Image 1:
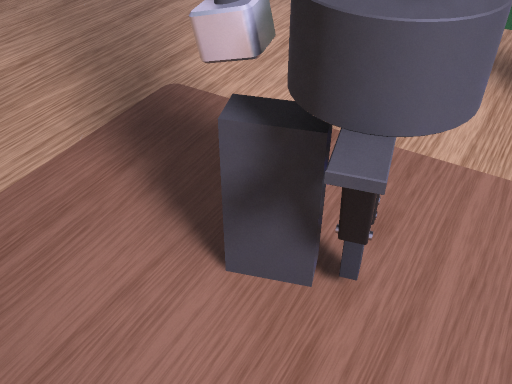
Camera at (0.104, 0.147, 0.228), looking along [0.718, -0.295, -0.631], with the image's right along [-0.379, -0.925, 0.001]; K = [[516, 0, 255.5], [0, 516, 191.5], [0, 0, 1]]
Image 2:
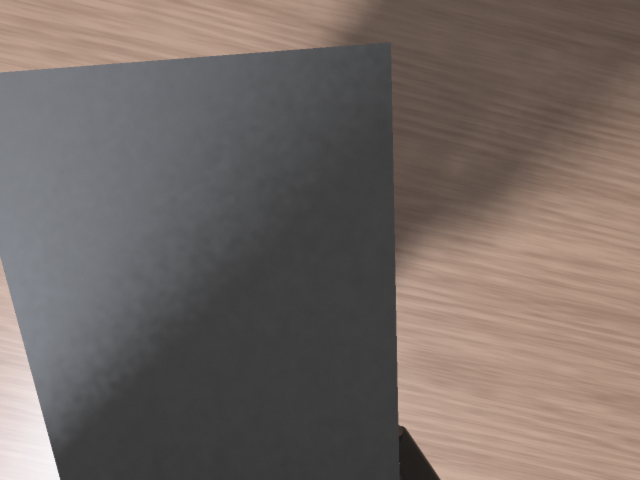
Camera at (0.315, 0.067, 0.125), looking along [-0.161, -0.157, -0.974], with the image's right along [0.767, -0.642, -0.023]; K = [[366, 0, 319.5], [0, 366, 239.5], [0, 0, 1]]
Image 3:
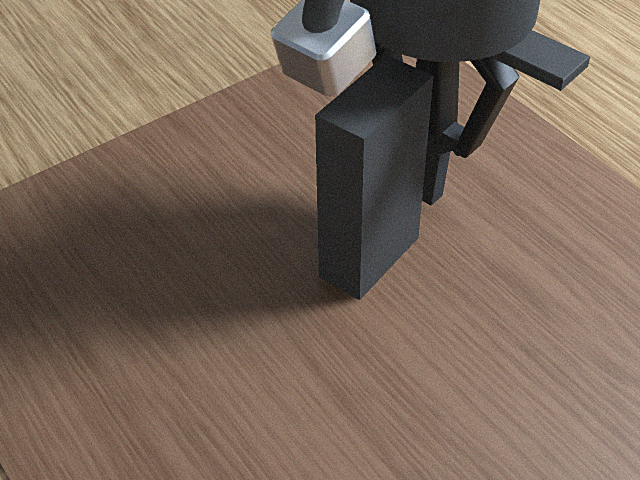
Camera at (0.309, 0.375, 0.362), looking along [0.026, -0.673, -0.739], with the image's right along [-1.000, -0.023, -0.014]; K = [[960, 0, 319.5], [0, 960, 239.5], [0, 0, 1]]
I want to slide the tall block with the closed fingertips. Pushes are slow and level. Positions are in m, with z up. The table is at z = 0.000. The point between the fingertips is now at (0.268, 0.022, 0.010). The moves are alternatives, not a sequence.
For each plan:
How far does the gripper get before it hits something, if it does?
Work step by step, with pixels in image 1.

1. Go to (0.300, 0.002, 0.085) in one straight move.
Path of the gripper's tip: (350, 268) to (368, 120)
Height above the table: 0.010 m to 0.085 m
Nothing is in the way.
Answer: All the way

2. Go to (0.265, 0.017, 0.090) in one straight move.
Path of the gripper's tip: (350, 268) to (383, 152)
Height above the table: 0.010 m to 0.090 m
Nothing is in the way.
Answer: All the way

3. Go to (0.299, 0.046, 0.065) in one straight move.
Path of the gripper's tip: (350, 268) to (292, 170)
Height above the table: 0.010 m to 0.065 m
After 0.019 m, a finger hits the tall block at (321, 189).
Answer: About 0.019 m

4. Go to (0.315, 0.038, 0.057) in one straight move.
Path of the gripper's tip: (350, 268) to (292, 163)
Height above the table: 0.010 m to 0.057 m
After 0.018 m, a finger hits the tall block at (320, 195).
Answer: About 0.018 m

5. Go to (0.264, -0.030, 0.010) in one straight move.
Path of the gripper's tip: (350, 268) to (429, 248)
Height above the table: 0.010 m to 0.010 m
Nothing is in the way.
Answer: All the way
